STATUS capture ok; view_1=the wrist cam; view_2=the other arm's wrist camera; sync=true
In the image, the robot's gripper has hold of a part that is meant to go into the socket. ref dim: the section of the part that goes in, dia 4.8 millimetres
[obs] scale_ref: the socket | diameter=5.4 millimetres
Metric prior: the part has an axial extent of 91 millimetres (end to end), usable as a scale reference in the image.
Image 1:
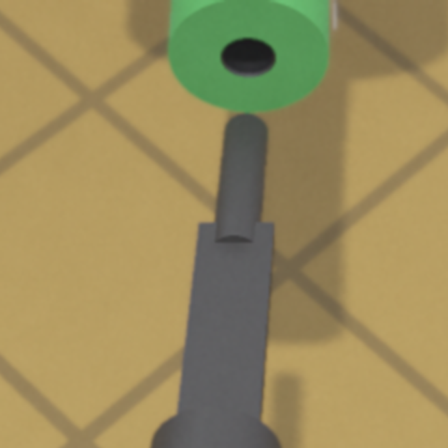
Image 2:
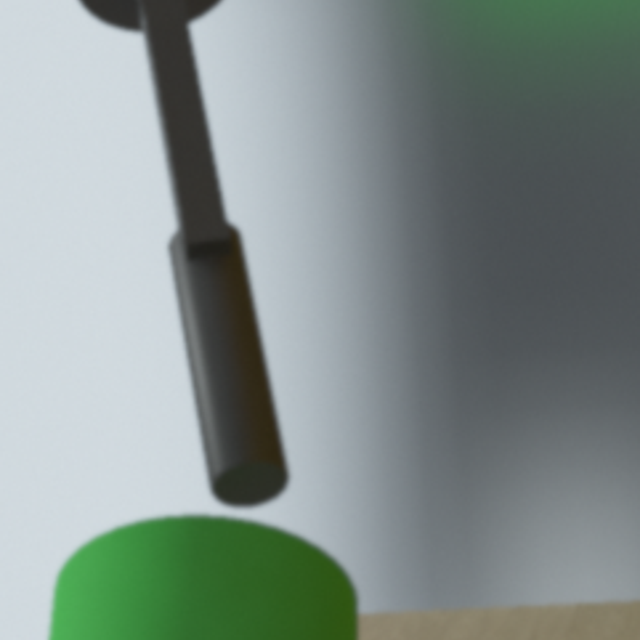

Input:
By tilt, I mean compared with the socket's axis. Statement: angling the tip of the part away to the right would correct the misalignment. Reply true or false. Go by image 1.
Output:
false
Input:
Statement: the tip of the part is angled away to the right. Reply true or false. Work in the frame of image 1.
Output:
true
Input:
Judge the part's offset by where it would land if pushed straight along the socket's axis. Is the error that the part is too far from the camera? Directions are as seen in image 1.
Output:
Yes
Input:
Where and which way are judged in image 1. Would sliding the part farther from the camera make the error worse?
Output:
Yes
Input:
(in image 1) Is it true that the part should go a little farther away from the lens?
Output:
No
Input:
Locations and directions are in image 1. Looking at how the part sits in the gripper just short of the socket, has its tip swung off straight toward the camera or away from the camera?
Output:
Its tip has swung 10° away from the camera.
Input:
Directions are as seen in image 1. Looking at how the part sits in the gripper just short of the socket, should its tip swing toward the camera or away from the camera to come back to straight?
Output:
Its tip should swing 10° toward the camera.
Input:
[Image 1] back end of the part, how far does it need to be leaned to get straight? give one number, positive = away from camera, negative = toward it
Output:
+10°
